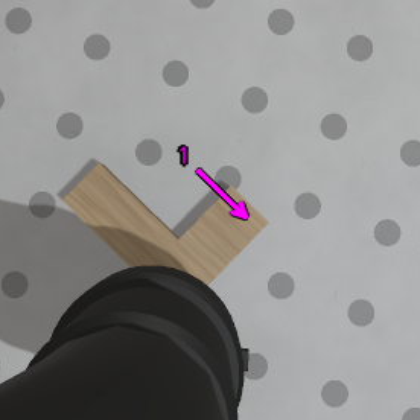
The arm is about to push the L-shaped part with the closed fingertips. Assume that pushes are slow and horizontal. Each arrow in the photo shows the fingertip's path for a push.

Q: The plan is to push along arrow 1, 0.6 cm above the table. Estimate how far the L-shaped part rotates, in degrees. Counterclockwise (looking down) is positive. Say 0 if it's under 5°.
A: -26
